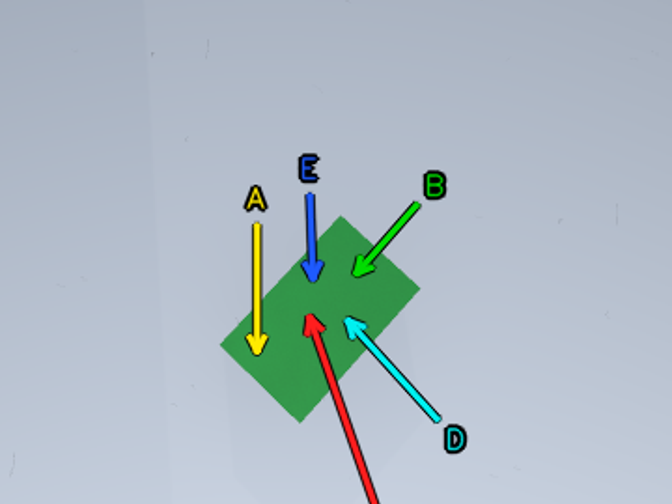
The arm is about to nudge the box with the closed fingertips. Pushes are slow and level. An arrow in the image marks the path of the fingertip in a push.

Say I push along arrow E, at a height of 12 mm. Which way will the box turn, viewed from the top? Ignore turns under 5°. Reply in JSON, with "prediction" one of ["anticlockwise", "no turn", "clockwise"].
{"prediction": "clockwise"}
